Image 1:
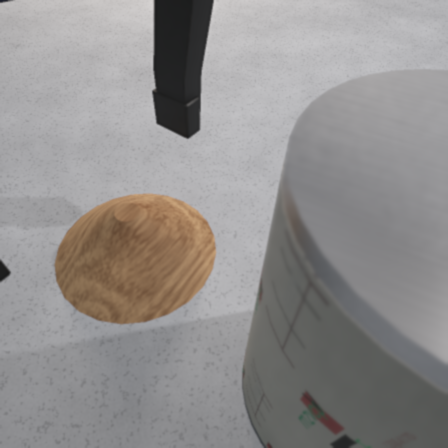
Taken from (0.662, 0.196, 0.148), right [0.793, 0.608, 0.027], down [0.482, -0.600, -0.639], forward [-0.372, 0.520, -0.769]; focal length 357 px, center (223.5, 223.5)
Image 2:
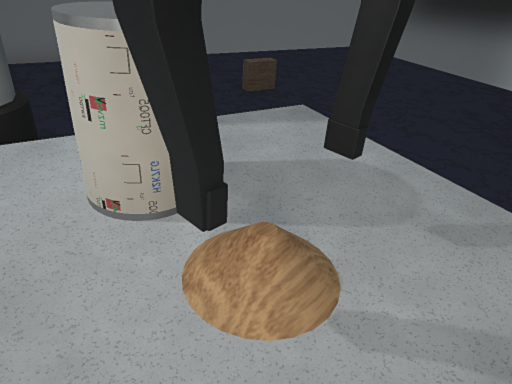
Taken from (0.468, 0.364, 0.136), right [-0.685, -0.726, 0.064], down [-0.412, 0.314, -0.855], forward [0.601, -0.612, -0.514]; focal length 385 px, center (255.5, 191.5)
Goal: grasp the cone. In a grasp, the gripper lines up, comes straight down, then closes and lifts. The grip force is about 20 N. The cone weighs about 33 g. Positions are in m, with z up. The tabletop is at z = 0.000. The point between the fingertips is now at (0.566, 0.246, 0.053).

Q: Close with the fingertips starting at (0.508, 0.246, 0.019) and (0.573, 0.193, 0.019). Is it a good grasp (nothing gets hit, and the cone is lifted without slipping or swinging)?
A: No.
